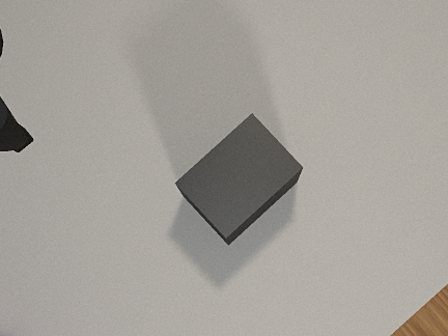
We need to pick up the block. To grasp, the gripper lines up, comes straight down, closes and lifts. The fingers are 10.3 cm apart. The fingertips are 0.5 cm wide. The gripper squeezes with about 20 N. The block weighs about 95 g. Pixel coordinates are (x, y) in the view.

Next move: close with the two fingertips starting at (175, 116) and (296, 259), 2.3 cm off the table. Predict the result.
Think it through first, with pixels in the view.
Way in: clear.
The fingers overlap it by 2.8 cm from their tips.
Width at the pads: 3.8 cm
Once gripped, the pads press on it head-on.
Weight: about 95 g
Center of mass: (239, 182), 0.3 cm horizontally from the middle of where it's gripped
The pads can hold that.
Answer: It's held firmly, and lifts cleanly.
